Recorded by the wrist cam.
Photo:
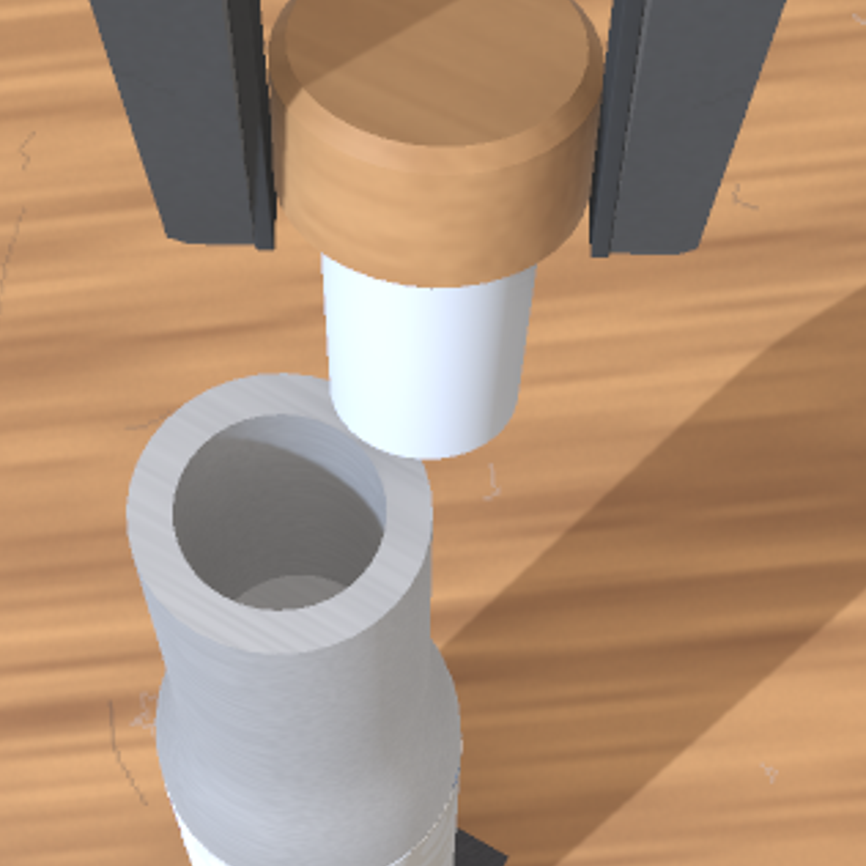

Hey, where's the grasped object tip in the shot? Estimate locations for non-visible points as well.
(424, 386)
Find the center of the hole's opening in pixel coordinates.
(279, 511)
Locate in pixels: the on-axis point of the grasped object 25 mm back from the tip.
(436, 68)
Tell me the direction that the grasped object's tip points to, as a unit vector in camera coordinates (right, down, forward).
[-0.05, 0.48, 0.88]
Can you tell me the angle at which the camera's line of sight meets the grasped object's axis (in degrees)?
43°
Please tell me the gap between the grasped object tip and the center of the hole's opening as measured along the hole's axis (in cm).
0.17 cm
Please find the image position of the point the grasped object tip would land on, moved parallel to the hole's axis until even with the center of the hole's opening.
(424, 399)
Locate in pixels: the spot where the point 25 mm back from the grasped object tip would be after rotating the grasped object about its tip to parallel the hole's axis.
(427, 157)
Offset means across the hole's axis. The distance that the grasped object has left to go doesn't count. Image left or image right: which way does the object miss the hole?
Image right
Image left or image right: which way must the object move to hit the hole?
Image left
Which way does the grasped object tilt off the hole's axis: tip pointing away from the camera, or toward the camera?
toward
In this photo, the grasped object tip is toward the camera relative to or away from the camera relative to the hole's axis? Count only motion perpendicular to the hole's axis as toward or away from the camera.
away
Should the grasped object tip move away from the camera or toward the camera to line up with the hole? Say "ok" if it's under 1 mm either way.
toward
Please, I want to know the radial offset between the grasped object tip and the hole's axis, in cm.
1.25 cm
